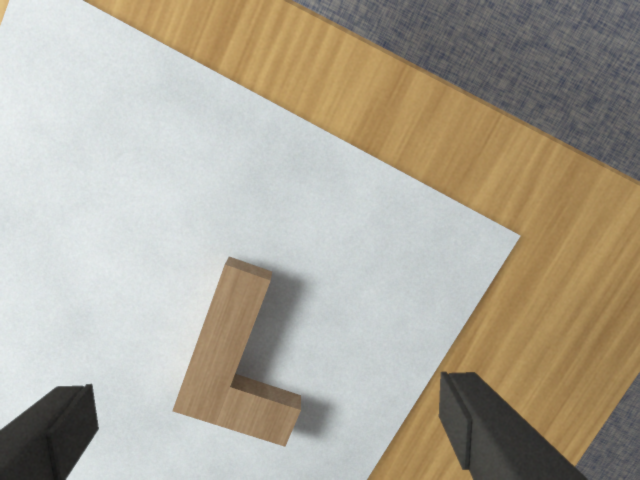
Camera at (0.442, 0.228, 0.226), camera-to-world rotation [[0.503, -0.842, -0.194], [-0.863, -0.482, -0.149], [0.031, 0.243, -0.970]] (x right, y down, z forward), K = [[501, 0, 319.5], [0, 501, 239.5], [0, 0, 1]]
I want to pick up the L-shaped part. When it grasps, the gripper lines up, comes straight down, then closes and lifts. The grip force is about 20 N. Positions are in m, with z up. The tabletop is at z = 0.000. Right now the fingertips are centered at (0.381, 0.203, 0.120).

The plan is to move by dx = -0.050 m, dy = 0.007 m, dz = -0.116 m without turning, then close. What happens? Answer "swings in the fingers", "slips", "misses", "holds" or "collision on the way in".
holds

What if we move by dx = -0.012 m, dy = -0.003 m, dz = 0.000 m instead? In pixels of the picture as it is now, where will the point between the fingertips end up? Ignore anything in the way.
(255, 442)

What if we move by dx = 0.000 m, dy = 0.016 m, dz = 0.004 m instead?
(204, 379)

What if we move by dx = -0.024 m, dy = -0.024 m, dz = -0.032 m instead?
(306, 437)

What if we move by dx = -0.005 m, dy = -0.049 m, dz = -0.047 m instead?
(396, 395)

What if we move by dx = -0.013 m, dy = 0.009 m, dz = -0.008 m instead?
(213, 406)

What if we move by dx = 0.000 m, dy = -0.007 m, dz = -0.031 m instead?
(296, 353)
